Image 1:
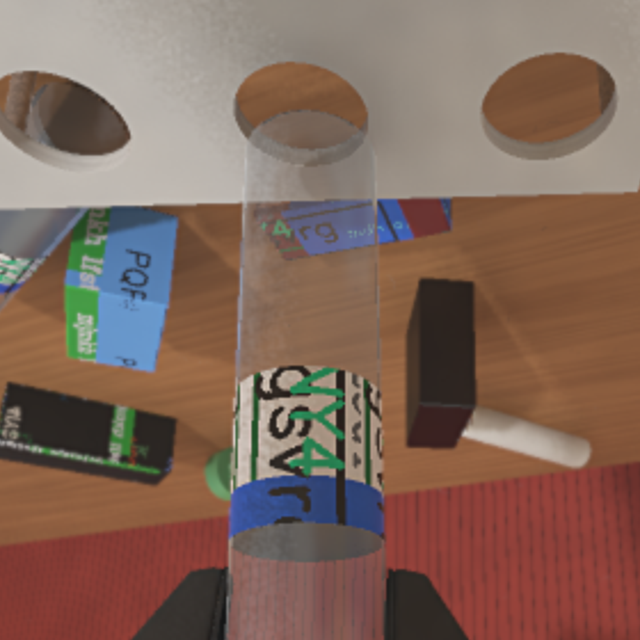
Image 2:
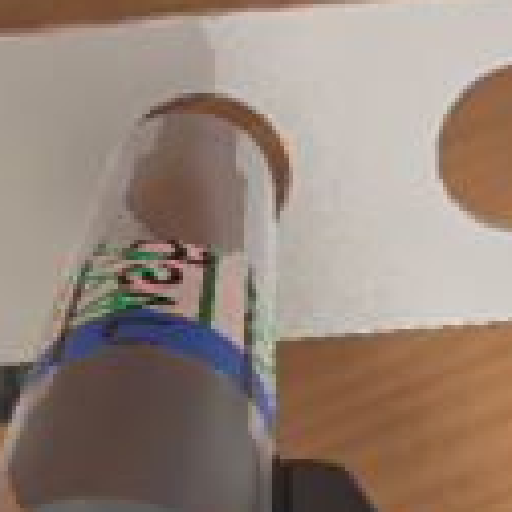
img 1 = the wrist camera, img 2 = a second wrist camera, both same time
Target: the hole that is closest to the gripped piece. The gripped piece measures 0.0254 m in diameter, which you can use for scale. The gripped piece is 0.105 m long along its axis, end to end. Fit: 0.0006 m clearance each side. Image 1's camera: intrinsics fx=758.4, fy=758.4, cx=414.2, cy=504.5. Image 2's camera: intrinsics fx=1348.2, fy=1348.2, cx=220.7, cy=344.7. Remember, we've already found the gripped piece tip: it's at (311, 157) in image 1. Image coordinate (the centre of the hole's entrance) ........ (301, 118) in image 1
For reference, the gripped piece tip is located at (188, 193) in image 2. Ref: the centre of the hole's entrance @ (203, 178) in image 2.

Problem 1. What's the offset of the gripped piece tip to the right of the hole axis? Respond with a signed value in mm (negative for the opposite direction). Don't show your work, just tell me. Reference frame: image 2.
-2.2
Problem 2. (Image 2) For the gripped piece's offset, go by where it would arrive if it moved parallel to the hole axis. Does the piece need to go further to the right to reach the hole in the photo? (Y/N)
Y
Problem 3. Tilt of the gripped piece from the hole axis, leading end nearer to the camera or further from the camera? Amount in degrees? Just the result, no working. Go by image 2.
Nearer, 1°
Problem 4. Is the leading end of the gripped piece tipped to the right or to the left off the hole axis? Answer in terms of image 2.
Right
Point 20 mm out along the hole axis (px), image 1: (297, 203)
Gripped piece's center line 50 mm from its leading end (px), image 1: (309, 388)
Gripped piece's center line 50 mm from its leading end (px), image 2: (161, 337)
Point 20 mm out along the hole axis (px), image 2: (201, 222)
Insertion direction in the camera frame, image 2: [0.00, -0.42, 0.91]
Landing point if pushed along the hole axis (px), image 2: (189, 175)
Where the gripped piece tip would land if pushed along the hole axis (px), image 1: (313, 121)
